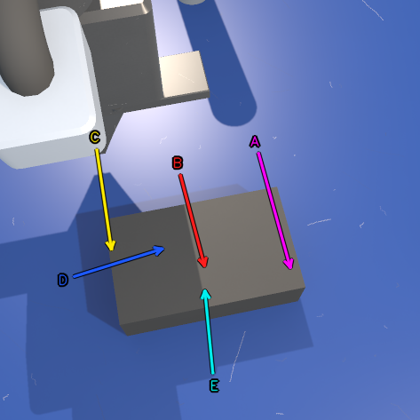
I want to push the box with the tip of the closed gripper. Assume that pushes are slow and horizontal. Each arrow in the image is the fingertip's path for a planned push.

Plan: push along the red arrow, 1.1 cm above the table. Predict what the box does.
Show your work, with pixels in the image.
The push goes from [180, 175] to [204, 265].
In the image, it goes mostly down.
The center of mass is at [202, 260].
The push's line passes through the center of mass.
Pushing down, through the center of mass, slides it with almost no turn.
Answer: It slides along with almost no turn.
